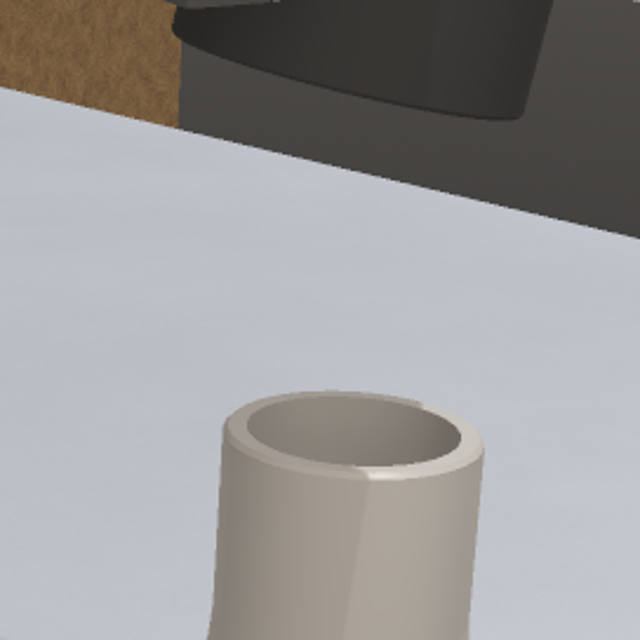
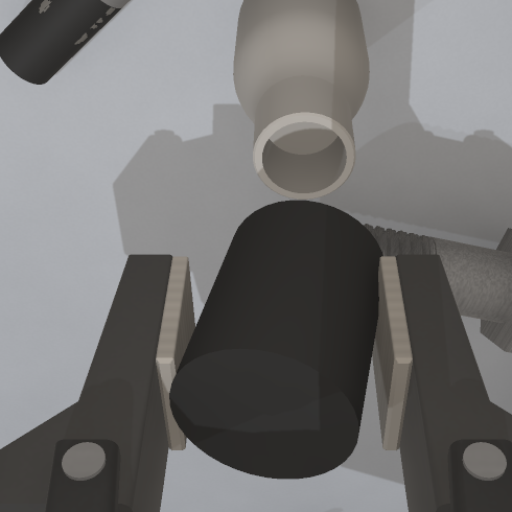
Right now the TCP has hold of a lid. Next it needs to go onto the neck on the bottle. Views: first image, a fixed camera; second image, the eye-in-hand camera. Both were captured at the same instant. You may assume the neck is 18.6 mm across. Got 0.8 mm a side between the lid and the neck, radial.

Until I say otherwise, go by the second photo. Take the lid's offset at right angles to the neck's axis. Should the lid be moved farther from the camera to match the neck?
No
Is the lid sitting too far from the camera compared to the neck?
Yes
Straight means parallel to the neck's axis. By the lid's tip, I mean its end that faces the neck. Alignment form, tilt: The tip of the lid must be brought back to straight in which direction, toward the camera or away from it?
The tip must be brought back 1.8° toward the camera.
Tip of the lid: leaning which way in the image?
Right
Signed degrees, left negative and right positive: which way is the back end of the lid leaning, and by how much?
-11.6°
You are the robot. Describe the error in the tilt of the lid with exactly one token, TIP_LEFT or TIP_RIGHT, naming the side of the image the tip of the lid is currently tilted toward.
TIP_RIGHT
